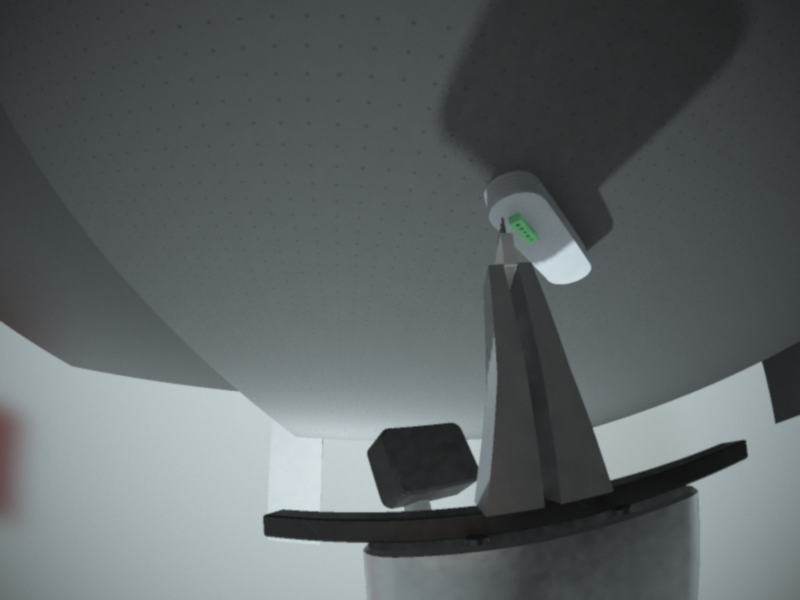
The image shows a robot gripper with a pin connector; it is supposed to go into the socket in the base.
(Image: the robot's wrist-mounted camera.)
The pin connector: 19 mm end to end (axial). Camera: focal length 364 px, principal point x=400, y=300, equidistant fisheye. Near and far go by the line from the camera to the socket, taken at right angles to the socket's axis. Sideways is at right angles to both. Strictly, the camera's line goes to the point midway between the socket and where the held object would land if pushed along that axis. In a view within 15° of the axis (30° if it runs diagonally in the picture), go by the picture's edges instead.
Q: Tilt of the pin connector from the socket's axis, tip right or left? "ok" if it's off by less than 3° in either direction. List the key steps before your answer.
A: Tip at x=500, y=230
10 mm back along its center line: x=504, y=254
If it were straight, that would be at x=505, y=256
The difference has a component of 1.2 px left
At about 3.32 px/mm, that's 1.2 / 3.32 = 0.4 mm
Its back end leans asin(0.4 / 10) = 2° that way, so its tip points right
Final answer: ok
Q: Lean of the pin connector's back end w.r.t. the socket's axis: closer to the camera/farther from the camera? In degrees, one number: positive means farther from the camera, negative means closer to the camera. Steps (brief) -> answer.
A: If it were straight, the pin connector would be seen about 53° from end-on
It's seen about 47° from end-on
Its back end leans 53 - 47 = 6° closer to the camera, so its tip points farther from the camera
Final answer: -6
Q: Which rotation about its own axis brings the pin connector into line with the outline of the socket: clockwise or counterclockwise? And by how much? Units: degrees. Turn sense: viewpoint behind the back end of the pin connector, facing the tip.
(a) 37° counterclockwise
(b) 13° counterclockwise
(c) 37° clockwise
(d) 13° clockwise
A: a
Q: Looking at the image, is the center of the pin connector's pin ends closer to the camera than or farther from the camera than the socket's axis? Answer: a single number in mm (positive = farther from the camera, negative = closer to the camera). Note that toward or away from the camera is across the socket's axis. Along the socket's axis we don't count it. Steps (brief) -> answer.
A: Tip at x=500, y=230, socket at x=524, y=232
Gap along the axis ≈ 2.9 mm
Pushed straight in, it lands at x=499, y=222
Its miss has a component of 14.9 px closer to the camera
Scale that way ≈ 1.85 px/mm
Offset = 14.9 / 1.85 = 8.1 mm
Final answer: -8.1
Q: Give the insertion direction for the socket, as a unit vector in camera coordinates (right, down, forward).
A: [-0.01, -0.89, 0.46]
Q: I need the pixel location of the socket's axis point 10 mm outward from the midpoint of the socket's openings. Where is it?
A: x=530, y=257
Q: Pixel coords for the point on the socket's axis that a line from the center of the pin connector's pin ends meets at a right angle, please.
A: x=526, y=239
